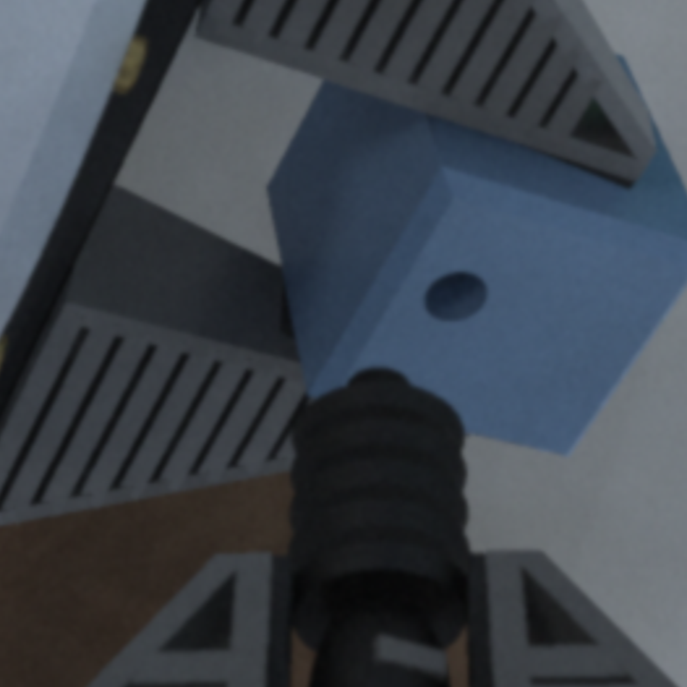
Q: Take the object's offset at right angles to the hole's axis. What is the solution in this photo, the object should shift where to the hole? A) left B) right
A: B

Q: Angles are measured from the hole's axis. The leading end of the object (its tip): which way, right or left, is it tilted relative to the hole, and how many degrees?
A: Right, 10.1°

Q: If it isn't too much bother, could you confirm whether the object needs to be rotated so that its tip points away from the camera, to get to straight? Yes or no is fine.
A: Yes

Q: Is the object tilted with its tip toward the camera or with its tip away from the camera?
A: It's tilted 3.8° with its tip toward the camera.

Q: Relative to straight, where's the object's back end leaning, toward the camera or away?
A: It's leaning away from the camera.

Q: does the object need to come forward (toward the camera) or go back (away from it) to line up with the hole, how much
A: back, 16 mm

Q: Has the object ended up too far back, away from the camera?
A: No
